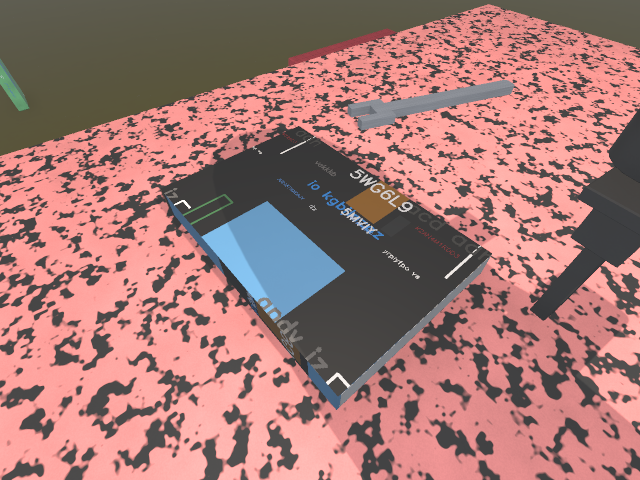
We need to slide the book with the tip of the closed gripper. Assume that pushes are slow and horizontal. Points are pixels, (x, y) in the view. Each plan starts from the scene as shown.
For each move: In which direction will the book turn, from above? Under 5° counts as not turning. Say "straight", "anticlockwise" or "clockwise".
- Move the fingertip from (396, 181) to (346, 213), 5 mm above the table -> straight
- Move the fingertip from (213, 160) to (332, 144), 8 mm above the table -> clockwise
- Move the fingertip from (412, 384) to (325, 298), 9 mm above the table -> clockwise
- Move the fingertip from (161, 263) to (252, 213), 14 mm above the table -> clockwise
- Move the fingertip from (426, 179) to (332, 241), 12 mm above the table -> clockwise
